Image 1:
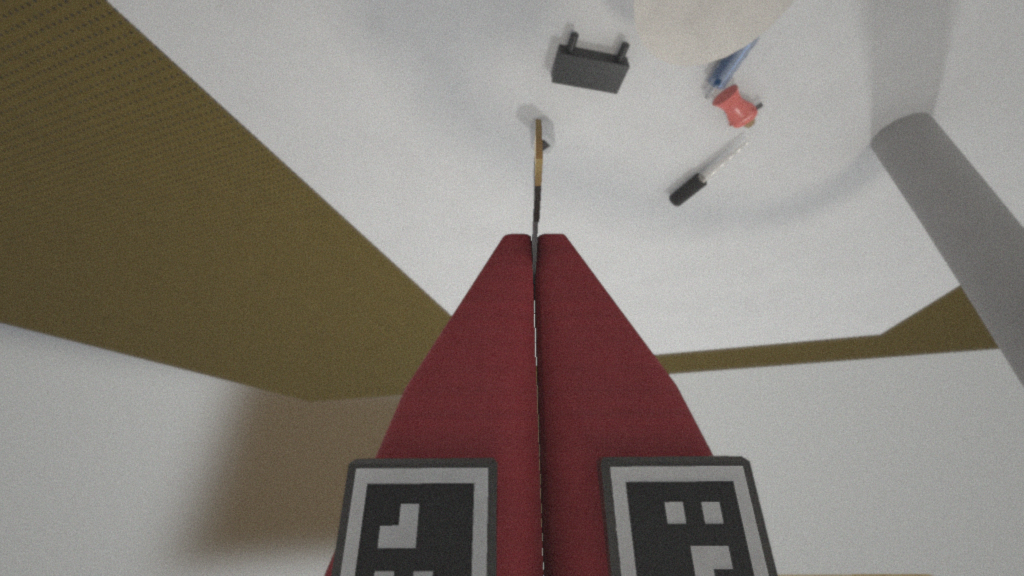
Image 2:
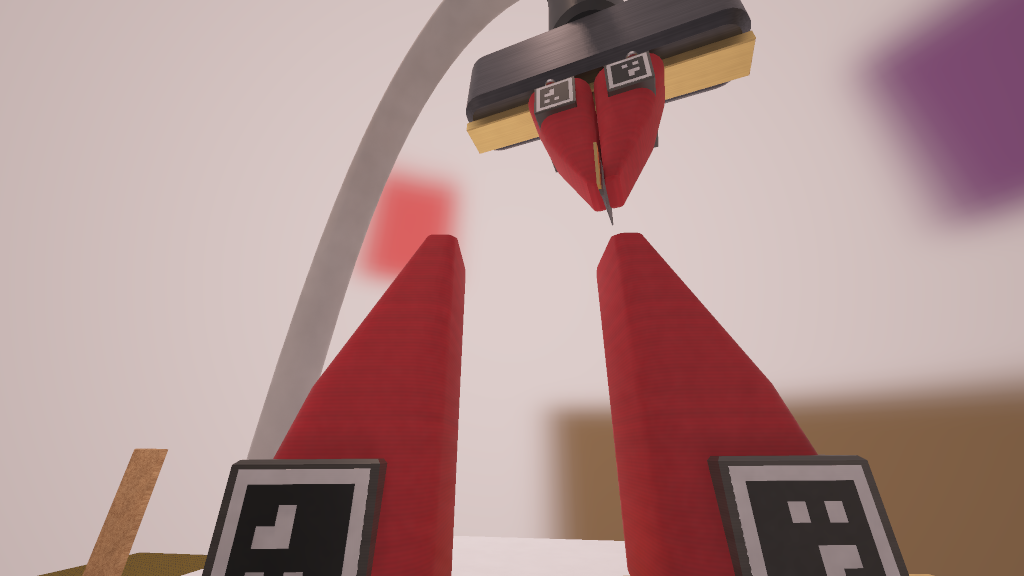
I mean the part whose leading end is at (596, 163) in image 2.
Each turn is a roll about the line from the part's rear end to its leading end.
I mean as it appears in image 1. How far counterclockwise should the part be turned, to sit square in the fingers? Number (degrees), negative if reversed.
3
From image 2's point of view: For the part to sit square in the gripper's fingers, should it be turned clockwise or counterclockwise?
counterclockwise
